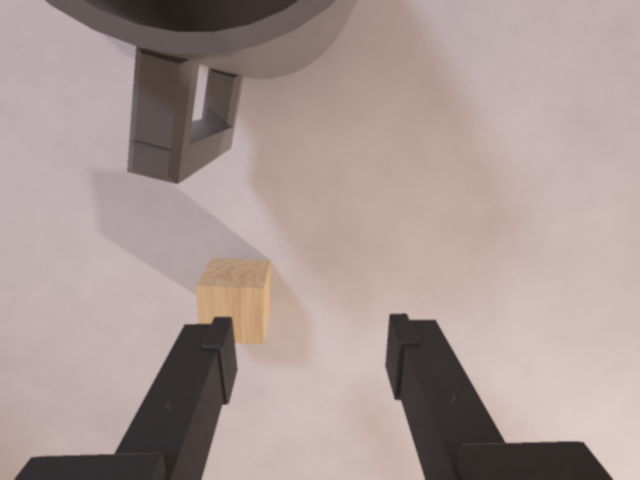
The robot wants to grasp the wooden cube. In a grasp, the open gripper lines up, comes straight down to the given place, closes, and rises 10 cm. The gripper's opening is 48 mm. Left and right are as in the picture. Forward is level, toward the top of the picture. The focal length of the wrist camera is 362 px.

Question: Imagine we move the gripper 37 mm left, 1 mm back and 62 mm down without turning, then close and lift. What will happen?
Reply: It's held firmly, and lifts cleanly.

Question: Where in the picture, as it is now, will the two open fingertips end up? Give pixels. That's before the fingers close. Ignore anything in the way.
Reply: (182, 263) and (284, 261)

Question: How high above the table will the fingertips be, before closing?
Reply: 16 mm
